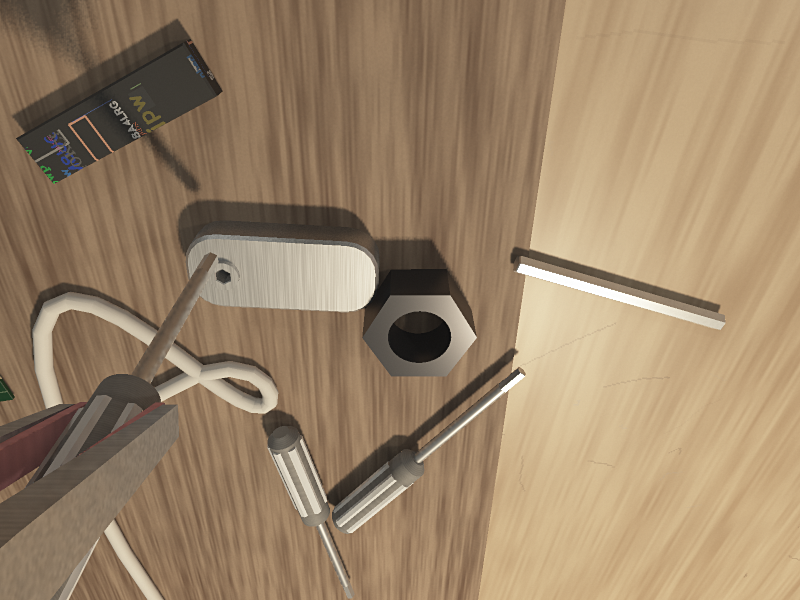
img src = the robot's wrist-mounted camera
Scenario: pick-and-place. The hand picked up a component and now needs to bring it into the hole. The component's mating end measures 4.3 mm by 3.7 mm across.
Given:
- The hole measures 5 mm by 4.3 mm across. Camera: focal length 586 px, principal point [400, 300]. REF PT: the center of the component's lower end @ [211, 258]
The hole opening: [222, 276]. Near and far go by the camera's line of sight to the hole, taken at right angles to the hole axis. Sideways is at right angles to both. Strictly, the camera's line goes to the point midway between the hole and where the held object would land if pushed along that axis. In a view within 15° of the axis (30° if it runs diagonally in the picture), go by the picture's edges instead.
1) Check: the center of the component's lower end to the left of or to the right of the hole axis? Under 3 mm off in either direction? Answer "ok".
Left
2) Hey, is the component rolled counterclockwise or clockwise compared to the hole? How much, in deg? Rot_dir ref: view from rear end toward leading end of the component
3 degrees counterclockwise
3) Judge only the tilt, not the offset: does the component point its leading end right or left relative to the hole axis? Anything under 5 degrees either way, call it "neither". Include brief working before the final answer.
Leading end at [211, 258]
50 mm back along its center line: [148, 365]
If it were straight, that would be at [148, 365]
The difference has a component of 0.0 px left
At about 4.85 px/mm, that's 0.0 / 4.85 = 0.0 mm
Its rear end leans asin(0.0 / 50) = 0° that way
So: neither
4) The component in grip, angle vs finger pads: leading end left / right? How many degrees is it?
0 degrees
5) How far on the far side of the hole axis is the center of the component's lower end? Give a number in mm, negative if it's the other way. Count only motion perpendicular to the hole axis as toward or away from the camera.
-9.0
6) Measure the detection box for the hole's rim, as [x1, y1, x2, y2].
[215, 270, 230, 283]
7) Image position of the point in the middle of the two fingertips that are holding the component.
[123, 417]
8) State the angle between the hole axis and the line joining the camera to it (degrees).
34
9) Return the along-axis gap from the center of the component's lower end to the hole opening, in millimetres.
7.5
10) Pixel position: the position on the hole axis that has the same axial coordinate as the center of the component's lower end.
[216, 289]
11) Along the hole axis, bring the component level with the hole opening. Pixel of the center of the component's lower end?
[218, 246]
